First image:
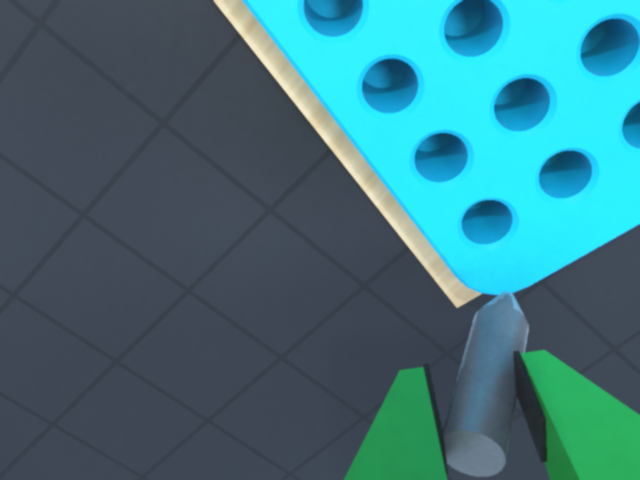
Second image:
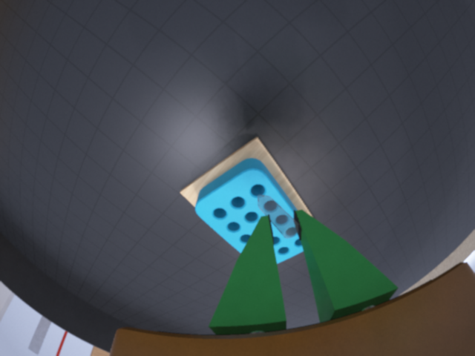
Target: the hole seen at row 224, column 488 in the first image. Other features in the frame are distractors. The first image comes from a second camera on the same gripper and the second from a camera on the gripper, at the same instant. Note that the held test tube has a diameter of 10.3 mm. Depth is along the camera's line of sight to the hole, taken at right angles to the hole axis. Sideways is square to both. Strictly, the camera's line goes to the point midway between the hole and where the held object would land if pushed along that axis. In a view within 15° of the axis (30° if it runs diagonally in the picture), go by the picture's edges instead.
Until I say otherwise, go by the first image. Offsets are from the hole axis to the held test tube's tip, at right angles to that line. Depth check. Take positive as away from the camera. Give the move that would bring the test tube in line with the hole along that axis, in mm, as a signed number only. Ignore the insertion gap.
-6.7
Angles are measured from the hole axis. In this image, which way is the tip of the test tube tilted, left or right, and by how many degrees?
Right, 20 degrees
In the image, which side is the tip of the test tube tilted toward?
Right
